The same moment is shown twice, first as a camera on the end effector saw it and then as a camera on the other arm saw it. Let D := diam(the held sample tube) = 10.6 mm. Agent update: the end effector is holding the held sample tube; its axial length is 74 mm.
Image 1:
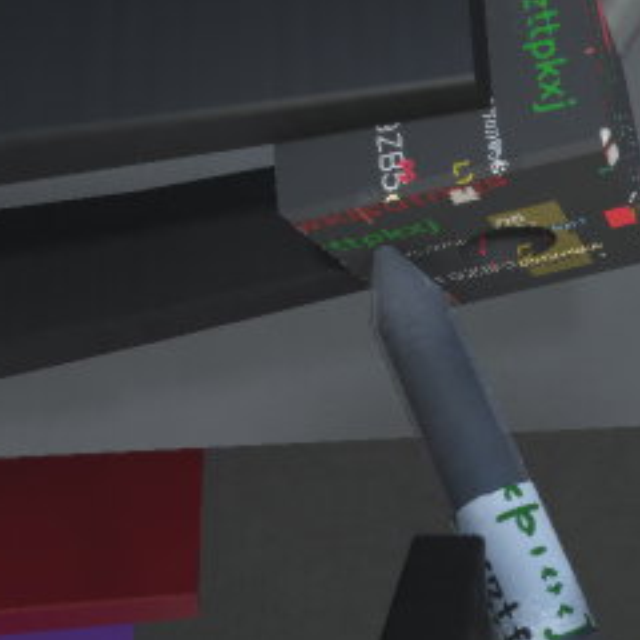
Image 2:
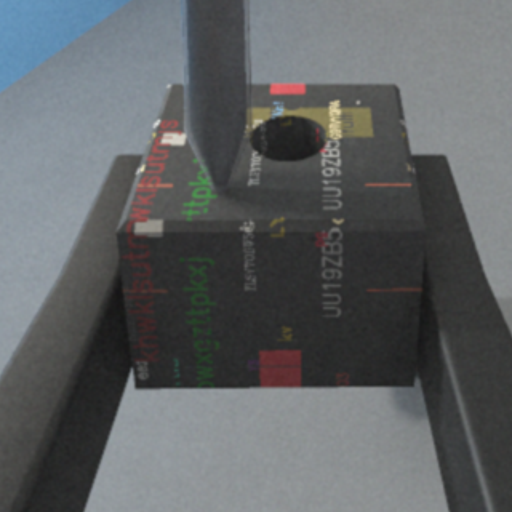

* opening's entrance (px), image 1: [507, 245]
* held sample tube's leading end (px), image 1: [382, 250]
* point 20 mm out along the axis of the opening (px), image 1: [529, 383]
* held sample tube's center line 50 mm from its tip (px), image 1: [535, 603]
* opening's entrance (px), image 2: [288, 137]
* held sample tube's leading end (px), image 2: [220, 188]
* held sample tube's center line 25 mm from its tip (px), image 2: [216, 36]
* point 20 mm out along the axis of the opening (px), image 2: [287, 39]
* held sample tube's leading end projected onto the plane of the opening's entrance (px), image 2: [220, 191]
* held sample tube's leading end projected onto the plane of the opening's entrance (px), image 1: [382, 246]

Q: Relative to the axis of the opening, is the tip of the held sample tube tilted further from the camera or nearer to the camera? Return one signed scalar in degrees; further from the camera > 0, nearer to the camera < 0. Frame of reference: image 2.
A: -16

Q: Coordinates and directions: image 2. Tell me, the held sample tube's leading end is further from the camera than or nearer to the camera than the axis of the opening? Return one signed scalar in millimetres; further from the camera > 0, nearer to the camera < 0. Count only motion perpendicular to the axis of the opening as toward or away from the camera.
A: -13.5

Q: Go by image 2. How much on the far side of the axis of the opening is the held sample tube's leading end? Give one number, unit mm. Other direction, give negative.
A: -13.5

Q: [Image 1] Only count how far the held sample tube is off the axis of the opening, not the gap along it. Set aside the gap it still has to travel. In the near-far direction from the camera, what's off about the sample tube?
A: It's too near the camera.

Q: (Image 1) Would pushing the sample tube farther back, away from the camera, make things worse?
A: No
